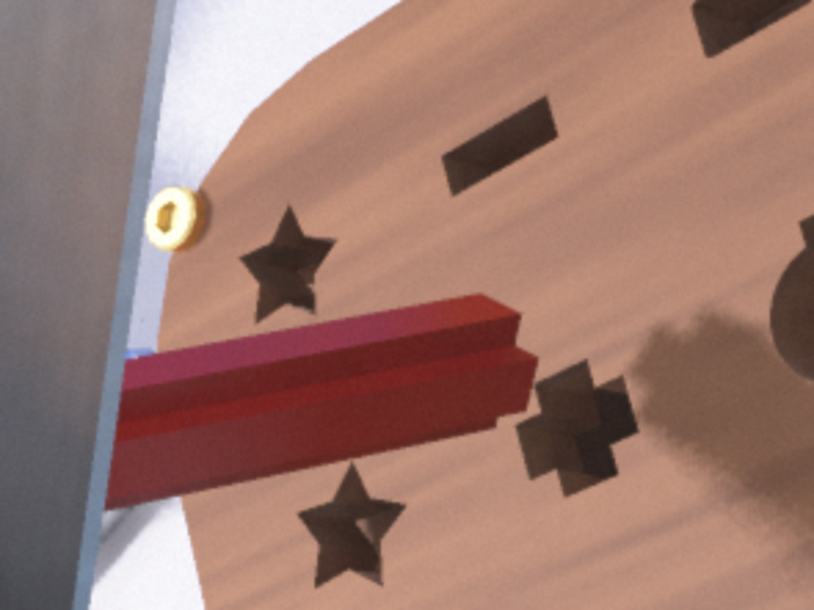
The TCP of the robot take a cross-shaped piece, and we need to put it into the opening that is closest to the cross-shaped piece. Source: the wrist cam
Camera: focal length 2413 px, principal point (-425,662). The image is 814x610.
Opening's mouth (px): (575,428)
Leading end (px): (492,360)
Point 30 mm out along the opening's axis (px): (246,364)
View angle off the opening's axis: 35°
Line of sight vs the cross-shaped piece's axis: 47°
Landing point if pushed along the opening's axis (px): (598,383)
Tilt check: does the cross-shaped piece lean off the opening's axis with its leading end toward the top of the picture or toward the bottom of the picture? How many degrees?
18° up
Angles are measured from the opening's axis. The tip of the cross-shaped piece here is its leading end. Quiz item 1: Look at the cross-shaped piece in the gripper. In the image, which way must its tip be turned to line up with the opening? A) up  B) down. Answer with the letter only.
B
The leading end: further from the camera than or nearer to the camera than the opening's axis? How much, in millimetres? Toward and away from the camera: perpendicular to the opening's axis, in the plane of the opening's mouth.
0.7 mm nearer
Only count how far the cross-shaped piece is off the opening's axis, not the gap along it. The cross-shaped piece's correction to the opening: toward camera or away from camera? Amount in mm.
Away from camera, 0.7 mm.
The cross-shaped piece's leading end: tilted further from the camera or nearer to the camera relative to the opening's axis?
Nearer
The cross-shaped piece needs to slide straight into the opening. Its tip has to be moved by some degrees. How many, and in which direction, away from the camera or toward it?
8 degrees, away from the camera.
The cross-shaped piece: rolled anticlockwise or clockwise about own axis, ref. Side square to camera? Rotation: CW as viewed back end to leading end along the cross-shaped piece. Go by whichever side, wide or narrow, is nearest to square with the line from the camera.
Clockwise
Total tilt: 20°
